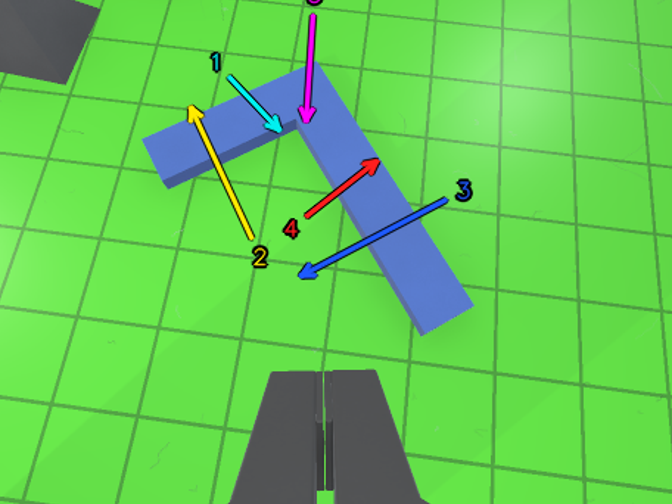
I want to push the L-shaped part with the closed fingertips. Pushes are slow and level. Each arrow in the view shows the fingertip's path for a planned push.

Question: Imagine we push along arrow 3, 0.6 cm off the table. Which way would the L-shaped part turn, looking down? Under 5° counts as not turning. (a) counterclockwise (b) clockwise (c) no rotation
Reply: b
